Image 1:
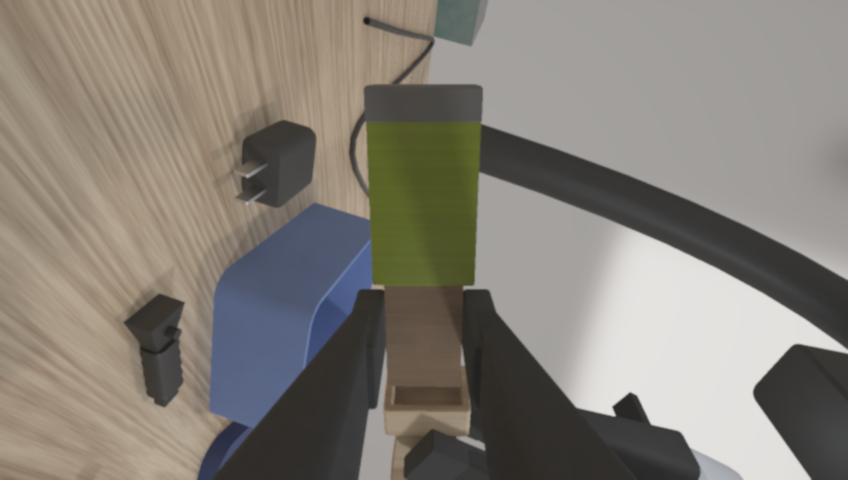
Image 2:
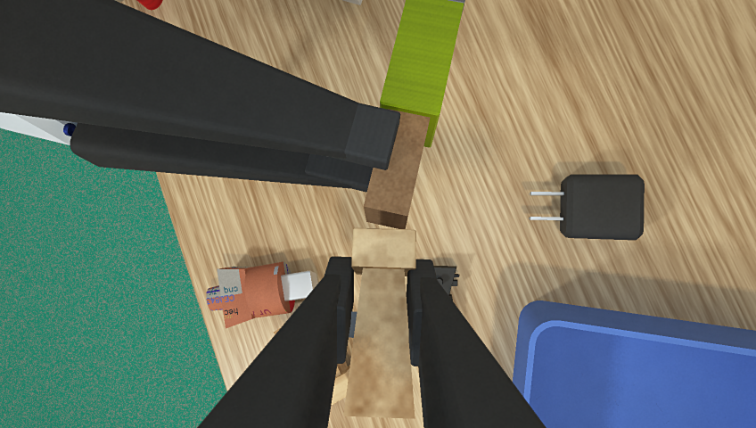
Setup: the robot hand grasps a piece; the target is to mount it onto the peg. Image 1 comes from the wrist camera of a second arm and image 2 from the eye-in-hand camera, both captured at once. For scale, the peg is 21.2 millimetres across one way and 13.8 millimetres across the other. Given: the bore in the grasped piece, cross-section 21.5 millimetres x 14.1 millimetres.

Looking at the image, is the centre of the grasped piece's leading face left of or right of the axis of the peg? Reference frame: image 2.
Right
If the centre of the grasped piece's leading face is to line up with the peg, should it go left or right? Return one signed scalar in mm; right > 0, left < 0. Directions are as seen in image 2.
-0.9
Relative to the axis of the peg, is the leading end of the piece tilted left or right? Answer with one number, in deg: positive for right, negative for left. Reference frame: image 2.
-11
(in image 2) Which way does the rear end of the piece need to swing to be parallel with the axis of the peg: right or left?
Left
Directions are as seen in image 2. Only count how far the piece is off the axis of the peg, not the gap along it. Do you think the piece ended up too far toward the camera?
Yes
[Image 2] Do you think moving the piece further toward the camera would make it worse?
Yes
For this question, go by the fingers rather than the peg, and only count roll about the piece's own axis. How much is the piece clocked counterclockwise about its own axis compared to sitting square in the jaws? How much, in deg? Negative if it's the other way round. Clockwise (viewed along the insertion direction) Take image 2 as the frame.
0
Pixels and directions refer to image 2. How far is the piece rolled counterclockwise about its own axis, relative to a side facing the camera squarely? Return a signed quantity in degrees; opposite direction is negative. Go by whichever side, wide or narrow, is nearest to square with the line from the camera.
0
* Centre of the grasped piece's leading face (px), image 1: (427, 386)
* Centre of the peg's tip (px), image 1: (424, 372)
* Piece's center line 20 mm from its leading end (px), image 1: (427, 428)
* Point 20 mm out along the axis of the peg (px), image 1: (424, 425)
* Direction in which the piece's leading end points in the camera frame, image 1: [0.00, -0.86, -0.51]
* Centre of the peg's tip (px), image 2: (385, 219)
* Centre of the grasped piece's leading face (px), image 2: (384, 236)
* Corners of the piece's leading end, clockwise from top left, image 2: (352, 227), (416, 229), (410, 244), (357, 242)
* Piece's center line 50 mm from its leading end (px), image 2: (379, 405)
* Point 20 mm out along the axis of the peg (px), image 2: (371, 279)
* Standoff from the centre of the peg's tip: 5.8 mm
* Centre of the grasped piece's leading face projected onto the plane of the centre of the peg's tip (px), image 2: (388, 219)
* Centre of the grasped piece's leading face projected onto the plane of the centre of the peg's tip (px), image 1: (427, 370)
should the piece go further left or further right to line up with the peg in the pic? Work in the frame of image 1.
further left
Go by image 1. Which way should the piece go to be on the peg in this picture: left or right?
left
